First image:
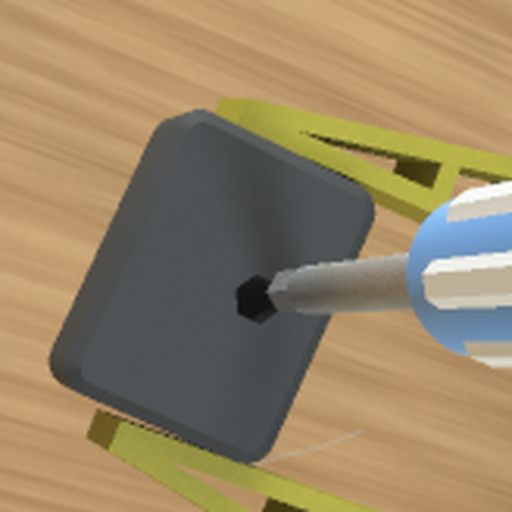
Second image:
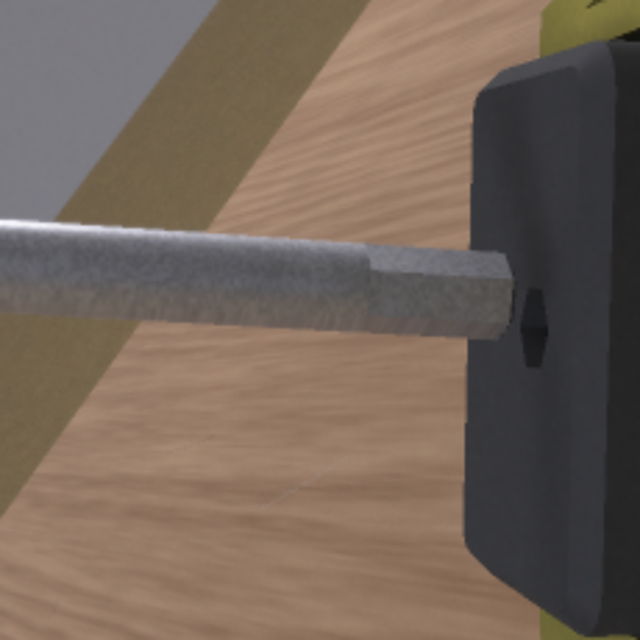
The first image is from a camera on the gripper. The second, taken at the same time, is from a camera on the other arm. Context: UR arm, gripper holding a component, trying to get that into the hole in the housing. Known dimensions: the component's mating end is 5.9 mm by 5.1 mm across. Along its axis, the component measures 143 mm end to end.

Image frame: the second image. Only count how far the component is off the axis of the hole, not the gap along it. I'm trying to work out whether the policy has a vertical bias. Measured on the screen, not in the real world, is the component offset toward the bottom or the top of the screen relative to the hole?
Top
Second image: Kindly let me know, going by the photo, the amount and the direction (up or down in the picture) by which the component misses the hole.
Up, 2 mm
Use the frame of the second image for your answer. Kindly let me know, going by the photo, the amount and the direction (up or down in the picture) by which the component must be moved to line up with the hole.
Down, 2 mm
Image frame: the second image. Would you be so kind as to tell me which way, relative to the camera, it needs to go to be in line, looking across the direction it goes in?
Away from the camera
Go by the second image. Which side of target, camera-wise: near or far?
Near.
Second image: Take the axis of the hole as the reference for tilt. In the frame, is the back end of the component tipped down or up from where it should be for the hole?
up
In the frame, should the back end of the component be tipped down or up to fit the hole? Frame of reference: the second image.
down
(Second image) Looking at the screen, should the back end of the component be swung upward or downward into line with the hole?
downward
